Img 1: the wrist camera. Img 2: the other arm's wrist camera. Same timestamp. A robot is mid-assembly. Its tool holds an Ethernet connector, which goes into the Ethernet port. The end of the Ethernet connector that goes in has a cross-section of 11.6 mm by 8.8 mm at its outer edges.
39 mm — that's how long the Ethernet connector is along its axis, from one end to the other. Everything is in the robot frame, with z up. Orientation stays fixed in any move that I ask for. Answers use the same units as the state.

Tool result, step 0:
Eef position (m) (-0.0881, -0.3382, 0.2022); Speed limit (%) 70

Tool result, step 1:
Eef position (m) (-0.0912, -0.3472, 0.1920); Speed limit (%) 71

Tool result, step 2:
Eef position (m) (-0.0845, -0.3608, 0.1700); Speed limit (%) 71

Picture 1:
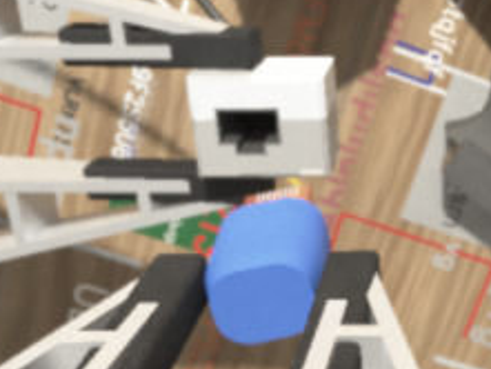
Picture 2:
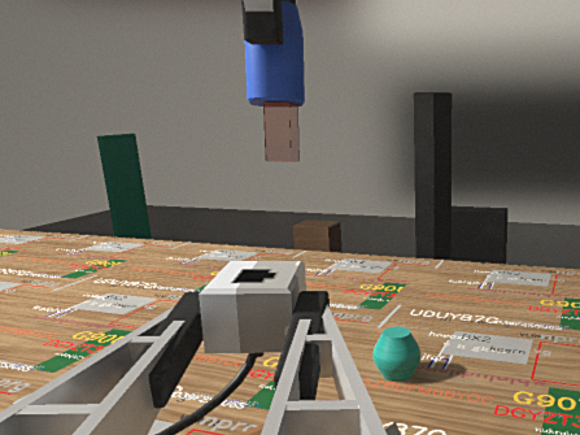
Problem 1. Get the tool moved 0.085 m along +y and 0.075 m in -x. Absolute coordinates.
(-0.1595, -0.2758, 0.1700)

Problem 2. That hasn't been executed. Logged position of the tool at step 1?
(-0.0912, -0.3472, 0.1920)
